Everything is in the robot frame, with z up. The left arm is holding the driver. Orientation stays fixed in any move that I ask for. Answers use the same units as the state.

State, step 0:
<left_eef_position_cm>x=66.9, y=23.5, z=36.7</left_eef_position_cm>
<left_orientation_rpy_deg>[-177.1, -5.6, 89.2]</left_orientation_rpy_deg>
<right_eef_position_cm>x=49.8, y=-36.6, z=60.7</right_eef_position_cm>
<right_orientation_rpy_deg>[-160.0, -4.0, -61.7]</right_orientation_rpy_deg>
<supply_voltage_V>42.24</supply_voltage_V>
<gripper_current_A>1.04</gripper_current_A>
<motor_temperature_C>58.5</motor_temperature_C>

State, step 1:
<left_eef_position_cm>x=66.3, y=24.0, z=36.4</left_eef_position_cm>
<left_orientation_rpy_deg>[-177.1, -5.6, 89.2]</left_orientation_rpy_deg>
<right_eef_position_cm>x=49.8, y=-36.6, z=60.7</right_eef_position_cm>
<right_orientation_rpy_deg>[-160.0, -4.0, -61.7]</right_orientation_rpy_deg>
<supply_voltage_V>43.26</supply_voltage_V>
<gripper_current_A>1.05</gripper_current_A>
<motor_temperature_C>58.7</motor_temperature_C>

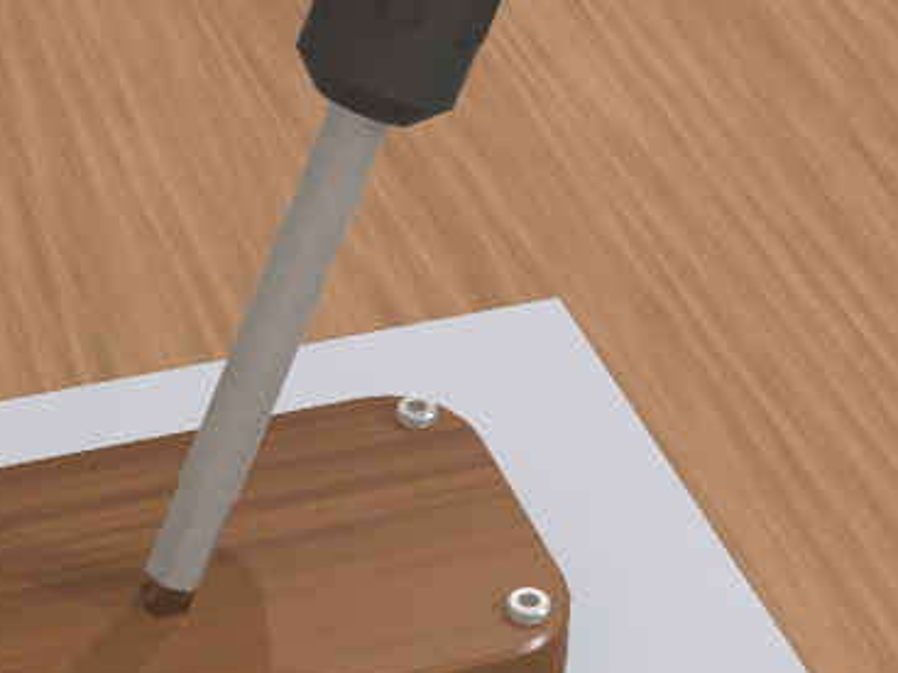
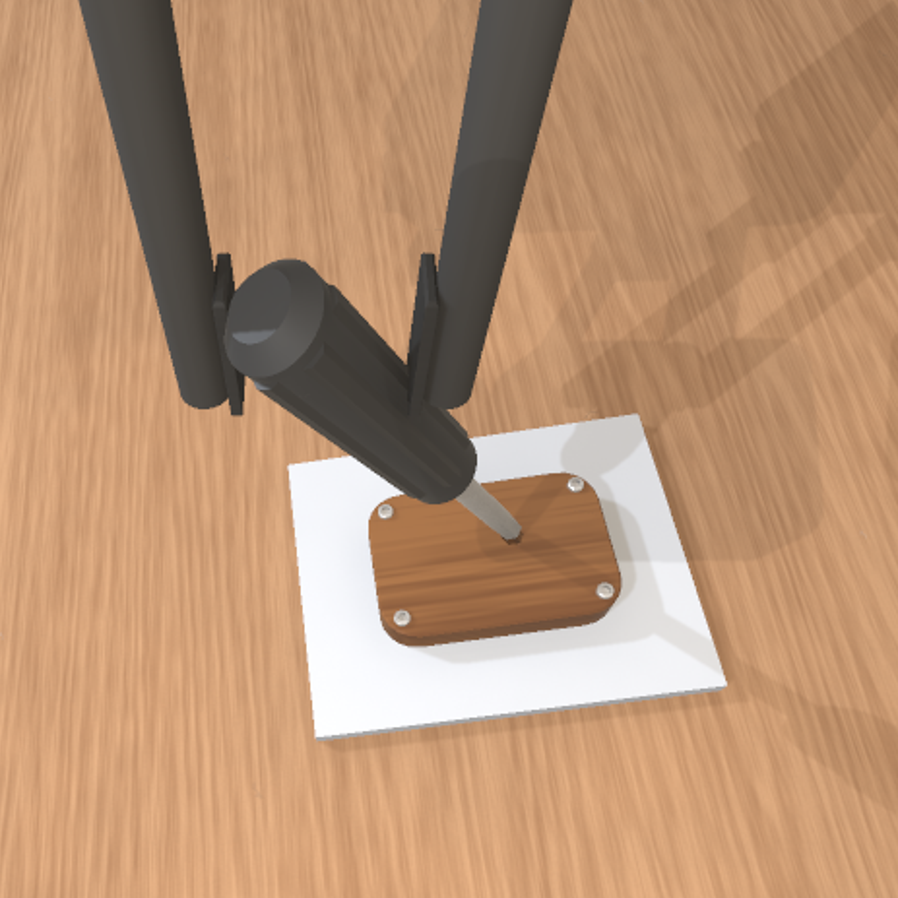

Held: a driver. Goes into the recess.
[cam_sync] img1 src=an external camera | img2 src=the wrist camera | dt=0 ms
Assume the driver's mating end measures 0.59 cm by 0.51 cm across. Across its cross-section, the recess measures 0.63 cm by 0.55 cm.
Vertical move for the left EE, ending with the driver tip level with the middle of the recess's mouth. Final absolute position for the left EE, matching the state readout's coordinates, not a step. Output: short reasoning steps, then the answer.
Now at x=66.3, y=24.0, z=36.4
Move by x=0.0, y=0.0, z=-0.2
x: 66.3 + 0.0 = 66.3
y: 24.0 + 0.0 = 24.0
z: 36.4 - 0.2 = 36.2
Answer: x=66.3, y=24.0, z=36.2
